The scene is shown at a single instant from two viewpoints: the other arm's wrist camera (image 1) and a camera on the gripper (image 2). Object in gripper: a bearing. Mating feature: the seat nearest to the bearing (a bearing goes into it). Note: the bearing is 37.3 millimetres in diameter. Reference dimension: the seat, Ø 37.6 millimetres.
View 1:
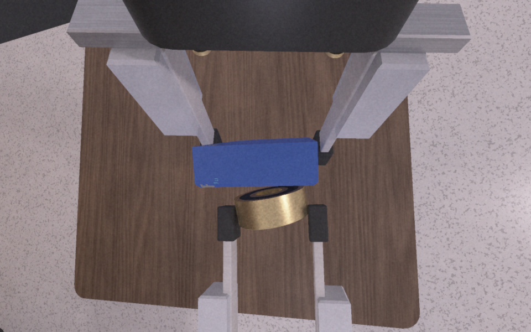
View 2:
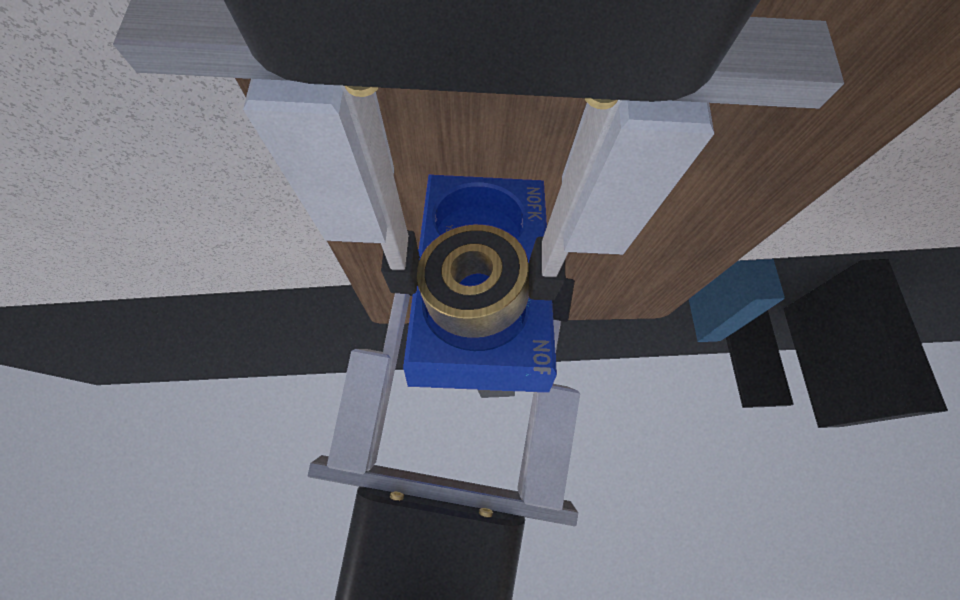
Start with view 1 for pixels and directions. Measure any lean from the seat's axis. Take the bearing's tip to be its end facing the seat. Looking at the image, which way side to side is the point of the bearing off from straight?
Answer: Left

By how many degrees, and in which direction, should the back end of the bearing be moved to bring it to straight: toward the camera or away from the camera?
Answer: 4°, away from the camera

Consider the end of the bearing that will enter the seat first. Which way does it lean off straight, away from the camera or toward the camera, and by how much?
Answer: Away from the camera, 4°
